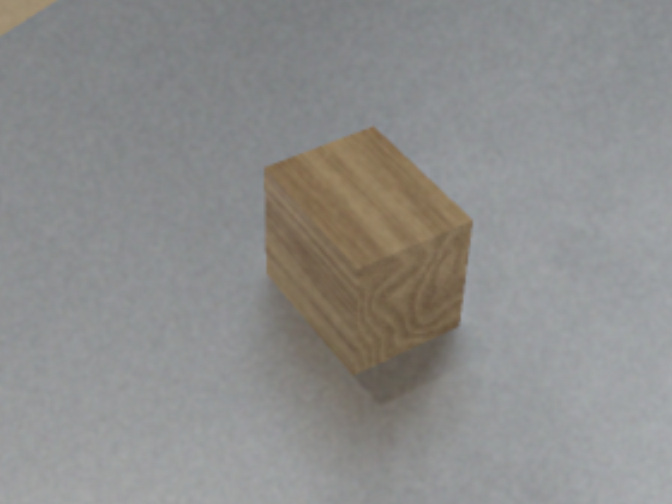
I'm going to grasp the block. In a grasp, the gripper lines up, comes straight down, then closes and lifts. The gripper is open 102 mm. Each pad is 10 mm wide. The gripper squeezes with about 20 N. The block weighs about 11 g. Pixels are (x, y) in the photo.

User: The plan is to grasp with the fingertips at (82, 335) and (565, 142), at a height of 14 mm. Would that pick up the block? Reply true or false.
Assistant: true
